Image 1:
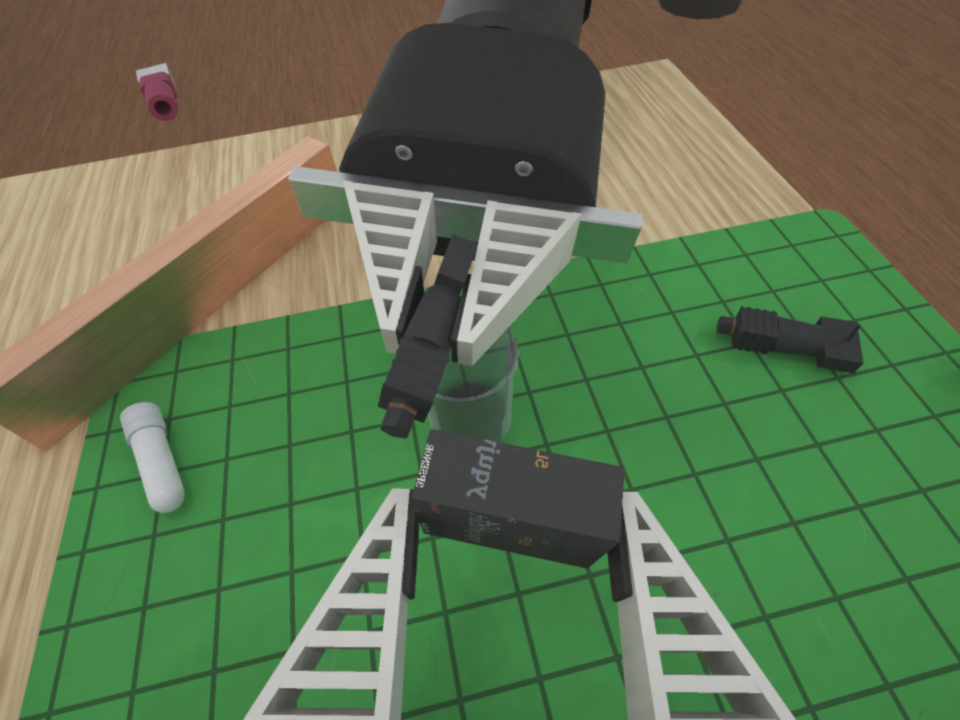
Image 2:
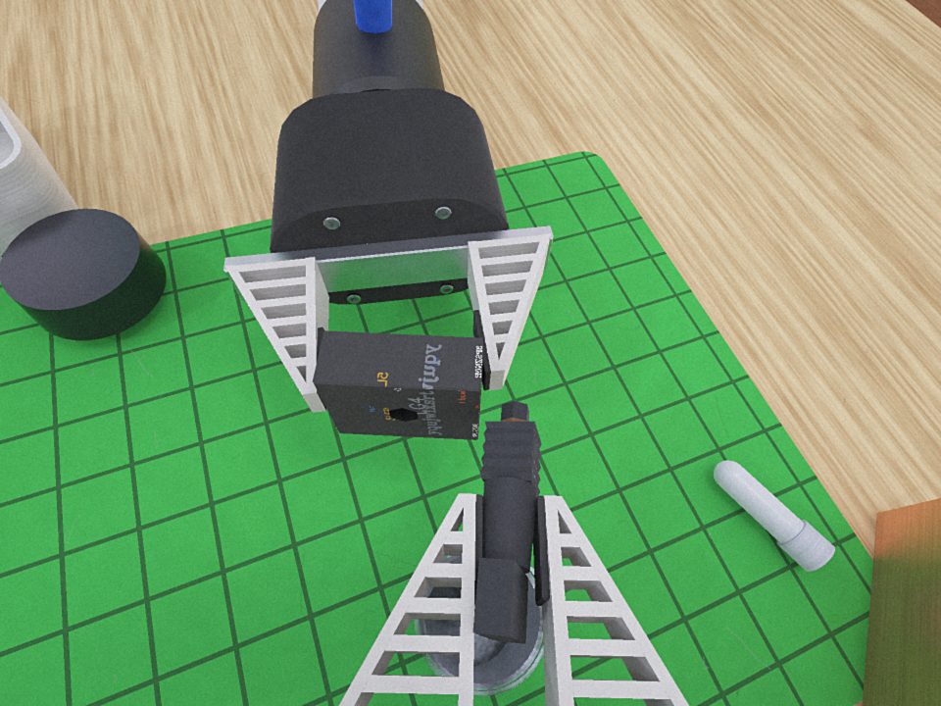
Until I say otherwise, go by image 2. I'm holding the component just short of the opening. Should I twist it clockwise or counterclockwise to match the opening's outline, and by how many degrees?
Clockwise, 14 degrees.
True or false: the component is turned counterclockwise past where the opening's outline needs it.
True
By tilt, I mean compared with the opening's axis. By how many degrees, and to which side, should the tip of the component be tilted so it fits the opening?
3° to the left
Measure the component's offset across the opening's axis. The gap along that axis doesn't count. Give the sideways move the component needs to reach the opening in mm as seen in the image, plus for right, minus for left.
-30.4 mm
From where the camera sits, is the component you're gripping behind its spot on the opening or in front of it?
In front
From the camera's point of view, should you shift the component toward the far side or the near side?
The far side
